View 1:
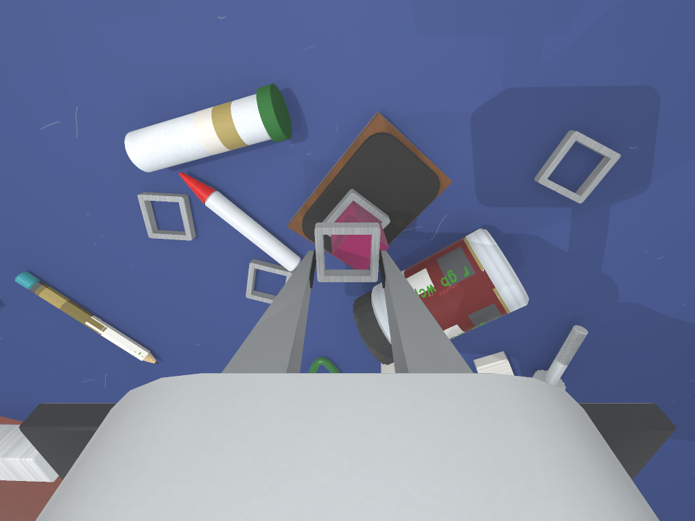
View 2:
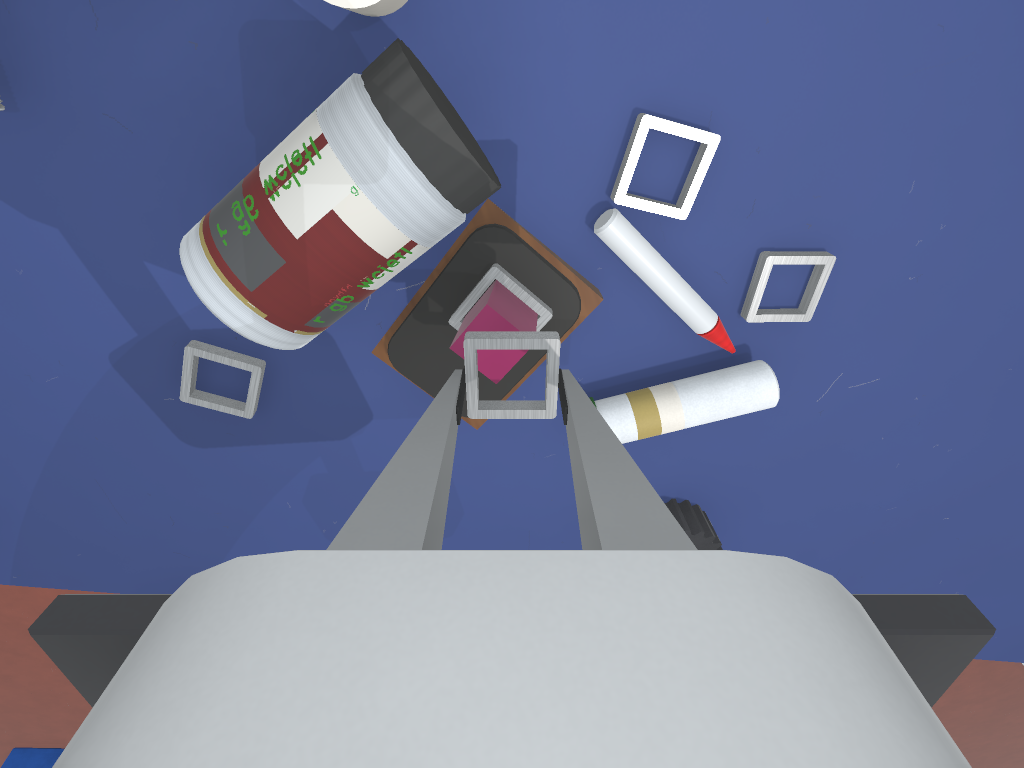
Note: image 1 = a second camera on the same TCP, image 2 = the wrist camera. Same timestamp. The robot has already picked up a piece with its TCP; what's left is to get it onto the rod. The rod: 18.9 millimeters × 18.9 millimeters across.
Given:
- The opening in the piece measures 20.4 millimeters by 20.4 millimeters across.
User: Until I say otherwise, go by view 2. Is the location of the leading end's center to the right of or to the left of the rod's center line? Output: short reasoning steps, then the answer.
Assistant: Leading end at (512, 371), rod at (491, 345)
Gap along the axis ≈ 6.9 mm
Pushed straight on, it lands at (513, 362)
Its miss has a component of 25.1 px to the right
Scale that way ≈ 3.22 px/mm
Offset = 25.1 / 3.22 = 7.8 mm
=> Right
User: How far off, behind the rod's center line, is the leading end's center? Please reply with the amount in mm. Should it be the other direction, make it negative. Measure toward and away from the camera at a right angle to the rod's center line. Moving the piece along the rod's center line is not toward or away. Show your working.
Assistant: View 2: leading end at (512, 371), rod at (491, 345)
View 1: leading end at (347, 250), rod at (360, 251)
Let g be the gap along the axis, d the offset away from view 2's camera, and s the offset to the right in view 2
s ≈ 7.8 mm
In view 2 it looks 5.7 mm out along the axis: 0.4 g + 0.92 d - 0.06 s = 5.7
In view 1 it looks -1.6 mm out along the axis: 0.56 g - 0.76 d - 0.33 s = -1.6
Solving: g = 6.8 mm, d = 3.7 mm
=> +3.7
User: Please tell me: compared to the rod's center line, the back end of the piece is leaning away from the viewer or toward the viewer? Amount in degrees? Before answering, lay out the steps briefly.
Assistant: If it were straight, the piece would be seen about 26° from end-on
It's seen about 30° from end-on
Its back end leans 30 - 26 = 4° away from the viewer, so its leading end points toward the viewer
=> 4 degrees away
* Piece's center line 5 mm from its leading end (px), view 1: (347, 255)
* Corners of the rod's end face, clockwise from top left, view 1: (358, 226), (389, 247), (362, 273), (332, 254)
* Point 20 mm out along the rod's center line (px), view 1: (366, 277)
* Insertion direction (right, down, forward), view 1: [-0.08, -0.57, 0.82]
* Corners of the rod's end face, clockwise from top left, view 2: (486, 304), (535, 343), (496, 384), (449, 348)
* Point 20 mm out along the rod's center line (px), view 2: (483, 374)
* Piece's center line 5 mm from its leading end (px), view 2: (512, 380)
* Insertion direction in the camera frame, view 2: [0.08, -0.45, 0.89]
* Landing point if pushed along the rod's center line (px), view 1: (346, 241)
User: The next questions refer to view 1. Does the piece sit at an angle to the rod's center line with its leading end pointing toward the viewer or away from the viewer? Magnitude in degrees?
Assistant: 5 degrees away
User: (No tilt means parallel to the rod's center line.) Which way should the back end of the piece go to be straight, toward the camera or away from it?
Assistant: Away from the camera, by 5°.
